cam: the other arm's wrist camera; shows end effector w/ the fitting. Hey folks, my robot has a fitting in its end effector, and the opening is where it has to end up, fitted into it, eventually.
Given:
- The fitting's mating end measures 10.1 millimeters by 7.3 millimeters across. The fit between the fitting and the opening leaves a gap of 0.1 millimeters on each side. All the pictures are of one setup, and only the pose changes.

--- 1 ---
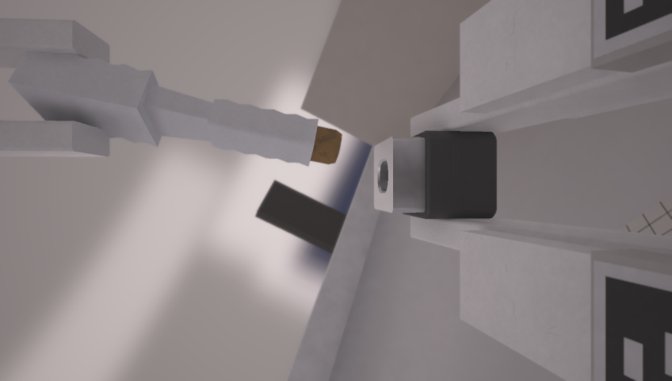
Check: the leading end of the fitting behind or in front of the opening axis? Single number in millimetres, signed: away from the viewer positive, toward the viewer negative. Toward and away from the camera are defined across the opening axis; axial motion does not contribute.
3
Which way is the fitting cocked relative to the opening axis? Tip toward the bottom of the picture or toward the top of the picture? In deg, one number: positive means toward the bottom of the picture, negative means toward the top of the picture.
11
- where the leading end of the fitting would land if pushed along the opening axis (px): [380, 149]

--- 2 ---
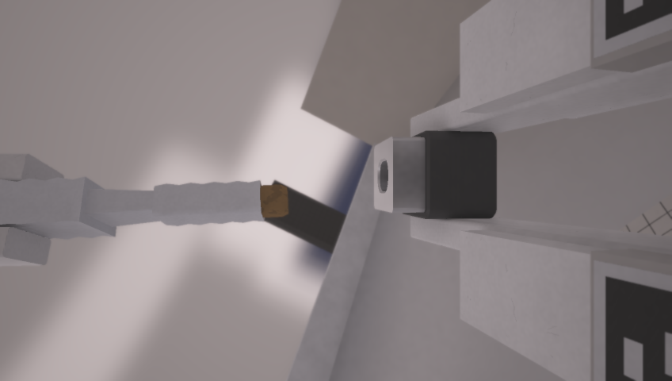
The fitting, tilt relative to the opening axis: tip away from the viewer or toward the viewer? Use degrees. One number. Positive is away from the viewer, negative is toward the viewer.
0
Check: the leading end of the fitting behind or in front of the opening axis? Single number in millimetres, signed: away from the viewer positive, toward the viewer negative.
6
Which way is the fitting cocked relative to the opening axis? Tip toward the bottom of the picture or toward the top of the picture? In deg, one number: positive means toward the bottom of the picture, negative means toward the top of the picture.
-2
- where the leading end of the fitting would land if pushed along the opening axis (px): [377, 200]

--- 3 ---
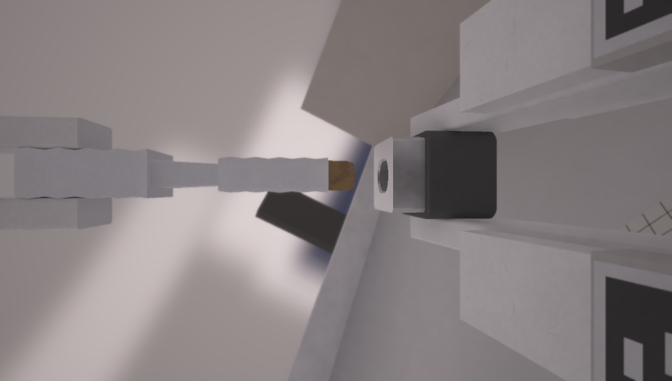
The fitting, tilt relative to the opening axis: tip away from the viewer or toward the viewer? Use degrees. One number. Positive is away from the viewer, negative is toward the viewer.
0
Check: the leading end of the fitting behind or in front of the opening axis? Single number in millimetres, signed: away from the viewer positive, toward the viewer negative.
0
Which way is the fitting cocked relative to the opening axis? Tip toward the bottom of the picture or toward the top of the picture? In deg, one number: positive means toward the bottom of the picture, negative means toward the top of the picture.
0
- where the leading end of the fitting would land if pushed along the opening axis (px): [382, 176]

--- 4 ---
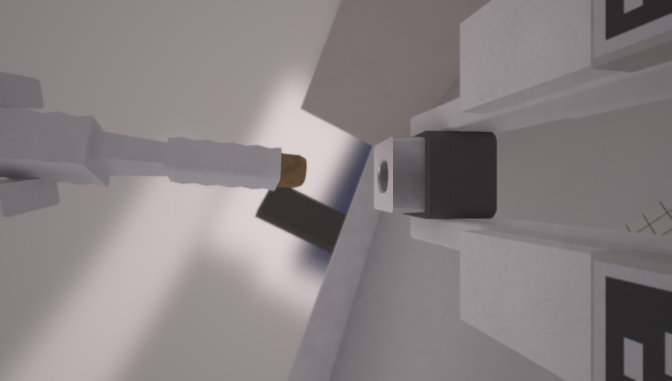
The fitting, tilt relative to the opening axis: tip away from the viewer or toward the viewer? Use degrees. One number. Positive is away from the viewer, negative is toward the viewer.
9
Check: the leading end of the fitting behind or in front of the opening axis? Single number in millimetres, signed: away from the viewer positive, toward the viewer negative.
3
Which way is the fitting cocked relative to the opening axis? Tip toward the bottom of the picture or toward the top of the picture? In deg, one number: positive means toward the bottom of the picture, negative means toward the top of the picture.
5
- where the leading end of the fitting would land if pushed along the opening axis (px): [379, 172]

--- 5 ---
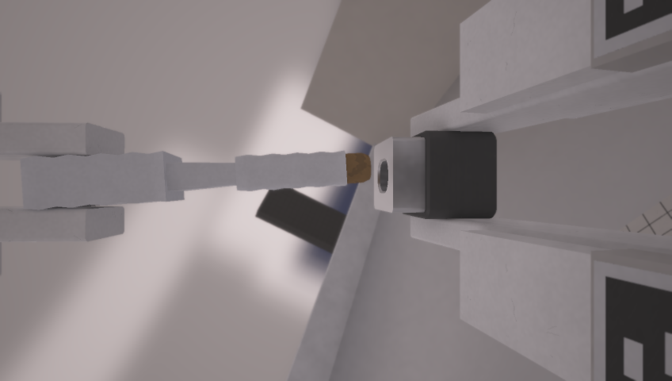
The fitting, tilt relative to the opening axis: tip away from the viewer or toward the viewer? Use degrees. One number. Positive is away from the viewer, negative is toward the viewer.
4
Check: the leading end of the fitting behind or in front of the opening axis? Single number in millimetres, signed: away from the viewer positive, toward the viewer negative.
0
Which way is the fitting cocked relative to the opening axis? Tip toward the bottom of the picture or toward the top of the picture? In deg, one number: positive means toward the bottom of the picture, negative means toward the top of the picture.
-3
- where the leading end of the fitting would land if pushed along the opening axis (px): [382, 167]

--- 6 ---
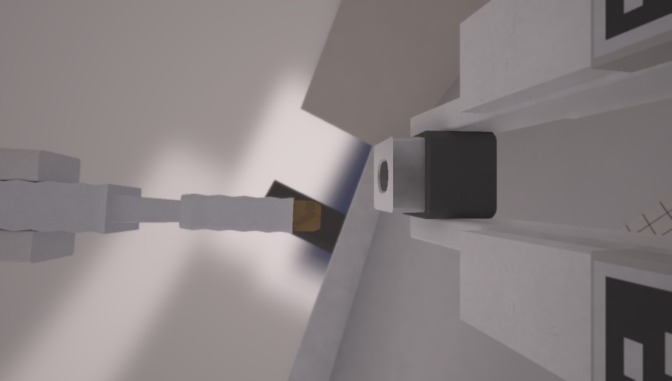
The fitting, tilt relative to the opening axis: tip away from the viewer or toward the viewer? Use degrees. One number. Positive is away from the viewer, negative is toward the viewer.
0
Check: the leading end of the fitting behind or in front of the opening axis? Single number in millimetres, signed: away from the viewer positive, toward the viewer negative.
0
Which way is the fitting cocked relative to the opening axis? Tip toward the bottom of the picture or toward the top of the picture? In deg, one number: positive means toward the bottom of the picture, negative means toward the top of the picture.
3
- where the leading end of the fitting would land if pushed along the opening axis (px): [383, 215]

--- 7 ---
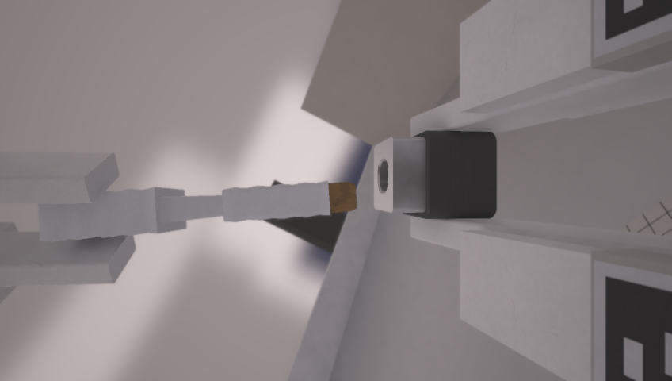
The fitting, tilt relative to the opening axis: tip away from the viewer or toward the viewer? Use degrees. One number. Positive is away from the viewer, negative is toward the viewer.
-5
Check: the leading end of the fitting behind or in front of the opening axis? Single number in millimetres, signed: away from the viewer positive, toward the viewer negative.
0
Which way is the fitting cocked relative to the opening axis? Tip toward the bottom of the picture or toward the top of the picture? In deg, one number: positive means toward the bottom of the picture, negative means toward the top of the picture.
-4
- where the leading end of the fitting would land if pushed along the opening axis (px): [382, 196]

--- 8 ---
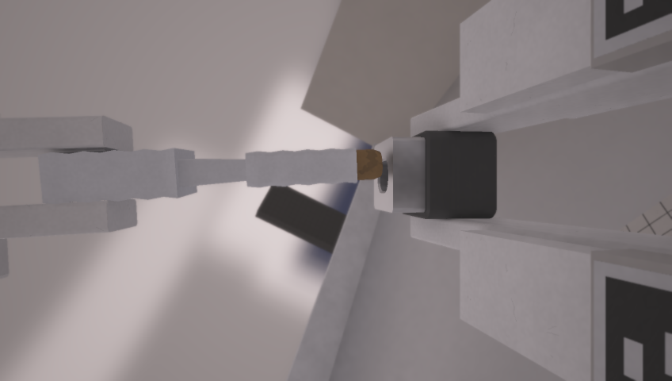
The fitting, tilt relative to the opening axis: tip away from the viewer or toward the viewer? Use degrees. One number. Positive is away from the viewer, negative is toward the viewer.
1
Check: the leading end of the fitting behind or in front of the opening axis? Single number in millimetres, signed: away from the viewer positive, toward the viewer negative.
-1
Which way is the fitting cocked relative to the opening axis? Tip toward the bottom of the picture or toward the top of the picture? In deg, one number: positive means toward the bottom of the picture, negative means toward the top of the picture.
-3
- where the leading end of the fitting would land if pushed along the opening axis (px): [384, 164]
